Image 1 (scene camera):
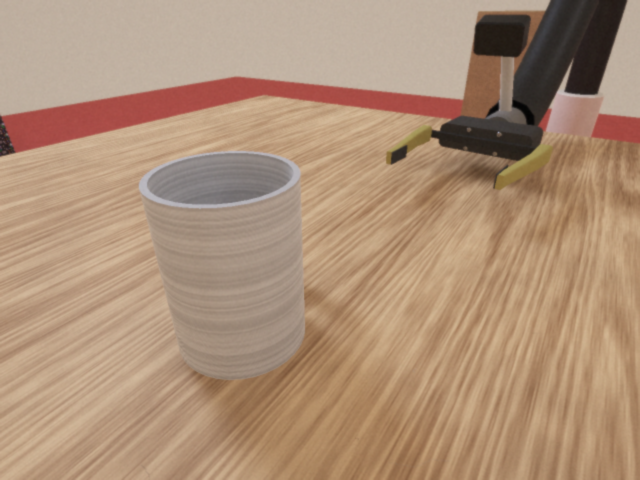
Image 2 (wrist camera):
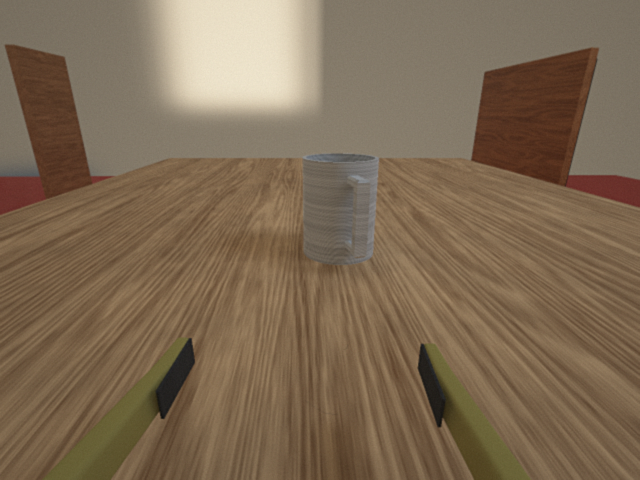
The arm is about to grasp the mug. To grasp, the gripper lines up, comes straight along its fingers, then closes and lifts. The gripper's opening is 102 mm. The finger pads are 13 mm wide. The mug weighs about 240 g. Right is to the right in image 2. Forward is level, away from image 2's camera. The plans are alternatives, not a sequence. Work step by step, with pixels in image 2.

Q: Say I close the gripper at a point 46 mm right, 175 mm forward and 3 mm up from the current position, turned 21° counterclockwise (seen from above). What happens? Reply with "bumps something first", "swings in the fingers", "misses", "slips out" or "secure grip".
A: Open fingertips: [309, 233] and [410, 223]
Their height above the table: 46 mm
Way in: clear.
The fingers overlap it by 5 mm from their tips.
Width at the pads: 11 mm
Once gripped, the pads press on it head-on.
Weight: about 240 g
Center of mass: [340, 213]
The pads can hold that.
Answer: secure grip

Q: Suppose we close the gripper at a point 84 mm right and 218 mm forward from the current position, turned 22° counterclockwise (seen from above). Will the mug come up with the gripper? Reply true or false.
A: Open fingertips: [349, 223] and [434, 213]
Their height above the table: 43 mm
Way in: a finger hits the mug at [363, 239].
Answer: false

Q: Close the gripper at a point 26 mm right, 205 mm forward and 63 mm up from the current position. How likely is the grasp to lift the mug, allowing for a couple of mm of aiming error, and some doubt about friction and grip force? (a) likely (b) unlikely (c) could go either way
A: Open fingertips: [286, 156] and [394, 157]
Their height above the table: 107 mm
Way in: clear.
The fingers overlap it by 9 mm from their tips.
They only catch its edge, so the first finger pushes it aside.
Answer: b
